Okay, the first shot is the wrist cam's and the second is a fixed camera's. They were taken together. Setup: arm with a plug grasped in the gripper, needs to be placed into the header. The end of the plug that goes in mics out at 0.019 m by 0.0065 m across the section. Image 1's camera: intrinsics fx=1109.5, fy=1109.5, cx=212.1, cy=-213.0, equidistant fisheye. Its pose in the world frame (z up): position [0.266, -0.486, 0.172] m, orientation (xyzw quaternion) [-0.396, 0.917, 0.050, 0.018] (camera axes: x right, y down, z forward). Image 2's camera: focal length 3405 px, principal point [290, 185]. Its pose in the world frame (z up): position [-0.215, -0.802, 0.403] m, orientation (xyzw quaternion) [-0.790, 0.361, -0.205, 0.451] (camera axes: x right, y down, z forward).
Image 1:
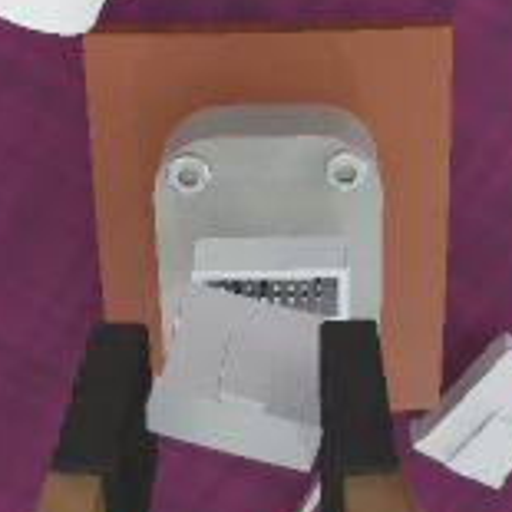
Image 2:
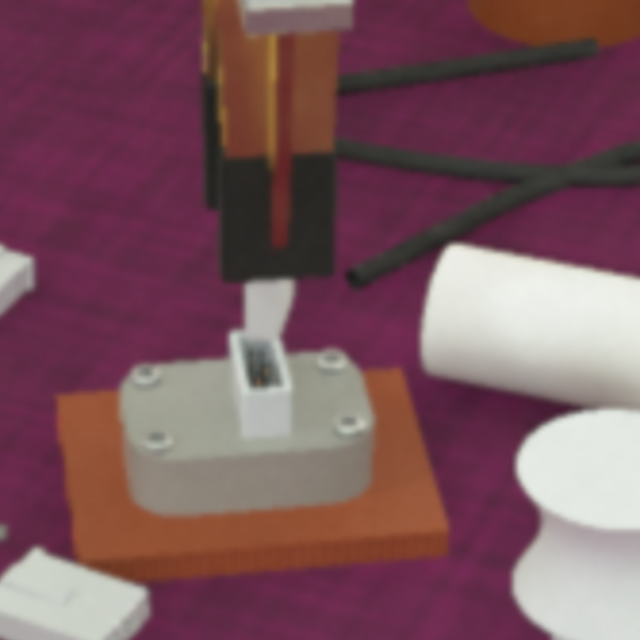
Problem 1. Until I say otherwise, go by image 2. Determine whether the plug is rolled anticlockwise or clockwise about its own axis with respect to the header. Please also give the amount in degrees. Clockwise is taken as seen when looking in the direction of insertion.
17° clockwise
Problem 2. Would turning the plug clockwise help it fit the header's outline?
No.
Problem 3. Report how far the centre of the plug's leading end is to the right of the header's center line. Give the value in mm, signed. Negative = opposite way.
2
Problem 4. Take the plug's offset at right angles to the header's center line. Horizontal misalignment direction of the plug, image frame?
right
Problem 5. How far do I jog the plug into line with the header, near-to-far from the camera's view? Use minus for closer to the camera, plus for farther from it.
-3 mm
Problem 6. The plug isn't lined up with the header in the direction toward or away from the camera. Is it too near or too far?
Too far
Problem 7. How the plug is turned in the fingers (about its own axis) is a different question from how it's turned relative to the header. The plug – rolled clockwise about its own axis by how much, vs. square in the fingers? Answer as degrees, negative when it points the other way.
17
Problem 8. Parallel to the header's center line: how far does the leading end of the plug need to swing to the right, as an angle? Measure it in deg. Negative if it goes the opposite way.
0
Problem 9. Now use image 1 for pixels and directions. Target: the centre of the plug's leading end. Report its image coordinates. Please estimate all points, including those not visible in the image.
[249, 317]
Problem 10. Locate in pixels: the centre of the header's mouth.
[269, 299]
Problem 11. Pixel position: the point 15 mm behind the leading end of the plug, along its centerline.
[240, 377]
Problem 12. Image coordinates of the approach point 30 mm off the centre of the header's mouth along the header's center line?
[263, 421]
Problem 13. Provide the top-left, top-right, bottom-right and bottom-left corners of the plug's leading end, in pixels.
[188, 279], [324, 315], [310, 352], [176, 317]
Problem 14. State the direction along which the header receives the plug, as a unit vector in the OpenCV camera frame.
[0.07, -0.08, 0.99]
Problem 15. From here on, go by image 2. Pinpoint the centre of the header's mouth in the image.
[260, 361]
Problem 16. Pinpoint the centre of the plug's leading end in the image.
[269, 316]
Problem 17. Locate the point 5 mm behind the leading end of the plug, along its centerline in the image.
[269, 294]
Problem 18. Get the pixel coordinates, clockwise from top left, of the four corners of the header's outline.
[236, 335], [270, 333], [283, 386], [248, 389]
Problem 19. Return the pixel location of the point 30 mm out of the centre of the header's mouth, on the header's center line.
[259, 231]
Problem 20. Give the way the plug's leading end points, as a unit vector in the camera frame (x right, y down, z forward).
[0.00, 0.88, 0.48]
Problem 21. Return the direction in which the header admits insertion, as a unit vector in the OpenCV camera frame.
[0.00, 0.86, 0.51]
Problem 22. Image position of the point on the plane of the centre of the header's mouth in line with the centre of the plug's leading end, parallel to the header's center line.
[270, 353]
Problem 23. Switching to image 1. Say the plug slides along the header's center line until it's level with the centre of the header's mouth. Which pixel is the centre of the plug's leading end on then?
[252, 285]
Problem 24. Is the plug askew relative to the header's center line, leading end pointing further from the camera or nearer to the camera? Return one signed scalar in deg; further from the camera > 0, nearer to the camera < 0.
0
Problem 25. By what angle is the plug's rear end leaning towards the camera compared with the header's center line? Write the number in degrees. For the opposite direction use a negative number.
0
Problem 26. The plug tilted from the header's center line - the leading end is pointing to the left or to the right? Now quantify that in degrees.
2° right
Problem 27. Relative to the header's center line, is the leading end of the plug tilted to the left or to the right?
right
